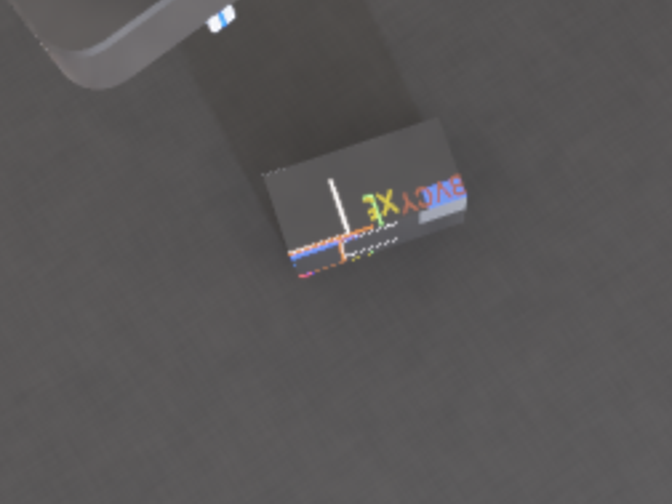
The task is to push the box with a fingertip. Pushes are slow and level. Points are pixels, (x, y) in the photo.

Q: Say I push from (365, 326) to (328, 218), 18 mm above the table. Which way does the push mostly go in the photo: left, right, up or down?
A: up

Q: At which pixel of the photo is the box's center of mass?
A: (367, 199)

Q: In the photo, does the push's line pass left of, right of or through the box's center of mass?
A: Left of it

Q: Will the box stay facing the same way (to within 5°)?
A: No
